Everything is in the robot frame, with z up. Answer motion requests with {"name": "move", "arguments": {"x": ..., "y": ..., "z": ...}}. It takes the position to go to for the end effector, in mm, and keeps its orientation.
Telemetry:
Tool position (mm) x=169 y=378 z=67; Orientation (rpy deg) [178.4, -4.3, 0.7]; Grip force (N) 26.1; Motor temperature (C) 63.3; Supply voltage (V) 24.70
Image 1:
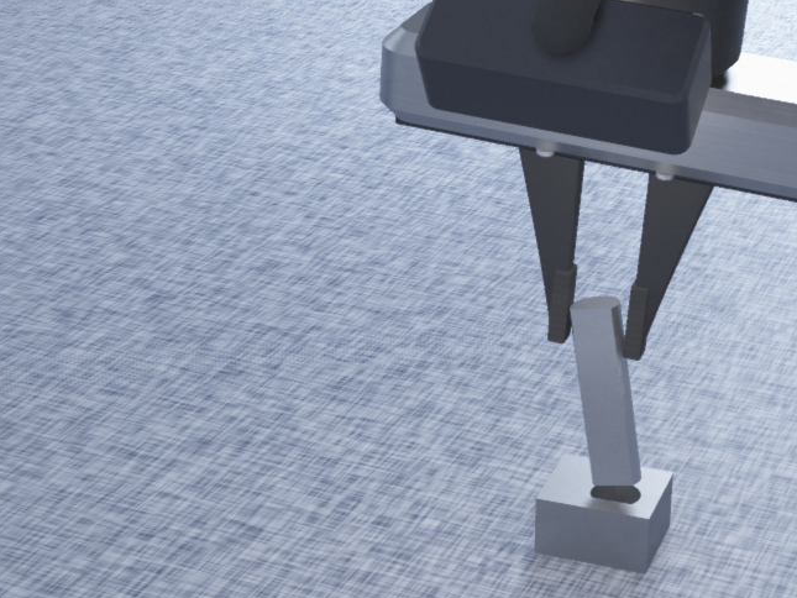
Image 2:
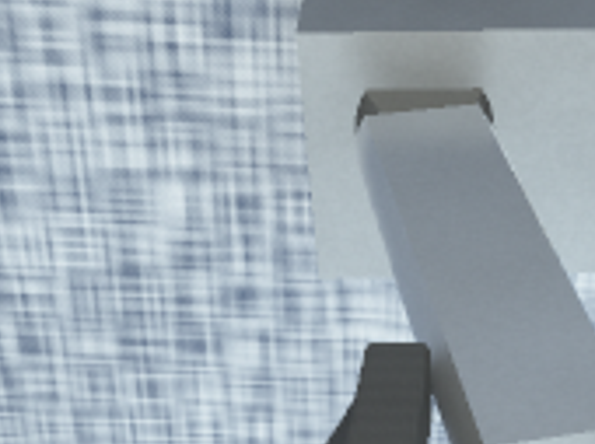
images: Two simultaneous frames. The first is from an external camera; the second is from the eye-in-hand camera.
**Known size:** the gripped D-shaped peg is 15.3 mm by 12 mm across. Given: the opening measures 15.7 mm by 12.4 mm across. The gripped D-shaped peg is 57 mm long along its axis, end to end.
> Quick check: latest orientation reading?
[178.4, -4.3, 0.7]
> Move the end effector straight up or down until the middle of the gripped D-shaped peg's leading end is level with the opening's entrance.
{"name": "move", "arguments": {"x": 169, "y": 378, "z": 62}}
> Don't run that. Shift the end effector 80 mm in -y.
{"name": "move", "arguments": {"x": 169, "y": 298, "z": 67}}
